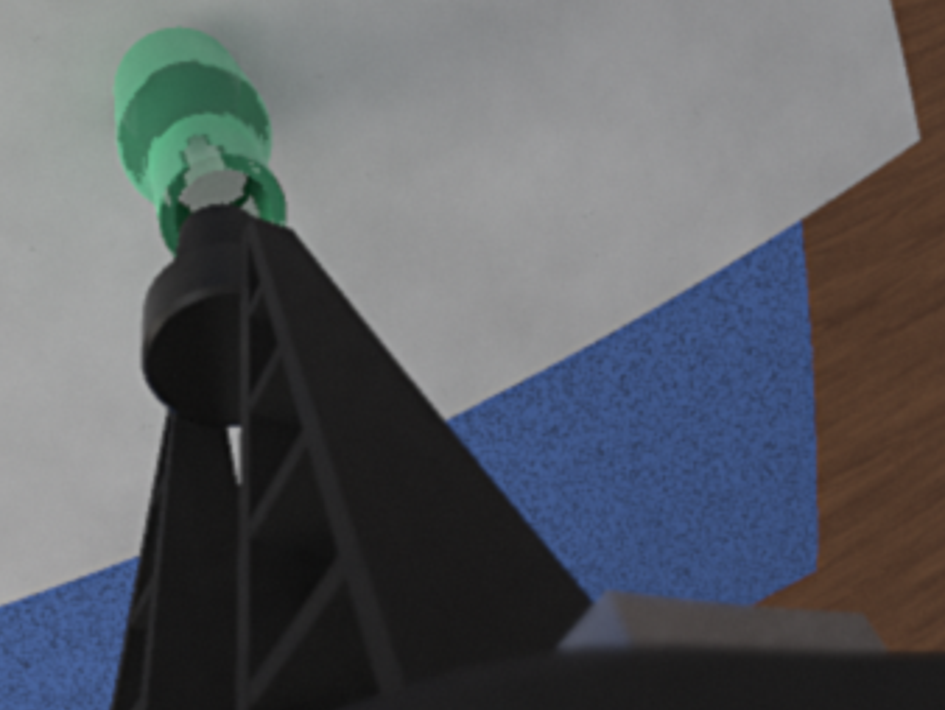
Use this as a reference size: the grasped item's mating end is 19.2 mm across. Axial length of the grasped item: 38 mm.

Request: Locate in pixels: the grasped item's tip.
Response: (220, 239)
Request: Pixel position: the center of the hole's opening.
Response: (223, 216)
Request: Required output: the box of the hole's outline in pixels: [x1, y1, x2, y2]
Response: [174, 169, 271, 262]
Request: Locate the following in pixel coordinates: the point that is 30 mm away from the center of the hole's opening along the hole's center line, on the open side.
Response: (242, 269)
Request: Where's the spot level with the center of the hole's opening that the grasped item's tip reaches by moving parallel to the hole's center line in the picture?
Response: (206, 199)
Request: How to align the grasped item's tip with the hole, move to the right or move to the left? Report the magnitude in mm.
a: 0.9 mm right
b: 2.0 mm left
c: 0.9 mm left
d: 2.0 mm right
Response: d
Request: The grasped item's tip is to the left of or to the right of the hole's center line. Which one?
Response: left
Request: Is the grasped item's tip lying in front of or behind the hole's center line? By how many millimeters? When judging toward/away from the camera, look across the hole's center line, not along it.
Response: in front, 4.7 mm
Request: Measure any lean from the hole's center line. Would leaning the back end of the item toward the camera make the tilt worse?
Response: No
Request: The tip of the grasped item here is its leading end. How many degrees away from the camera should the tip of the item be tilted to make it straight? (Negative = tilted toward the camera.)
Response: 8.2°
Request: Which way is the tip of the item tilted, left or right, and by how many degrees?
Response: Right, 6.7 degrees
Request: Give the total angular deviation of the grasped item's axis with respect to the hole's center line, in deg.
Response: 10.6 deg
